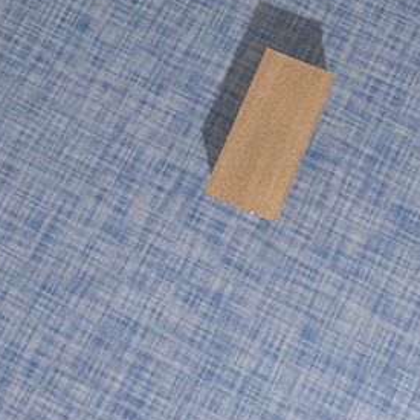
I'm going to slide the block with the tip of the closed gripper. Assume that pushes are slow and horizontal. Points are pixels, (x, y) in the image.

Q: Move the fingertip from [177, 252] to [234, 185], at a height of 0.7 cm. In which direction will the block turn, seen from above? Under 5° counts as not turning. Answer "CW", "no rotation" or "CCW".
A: no rotation
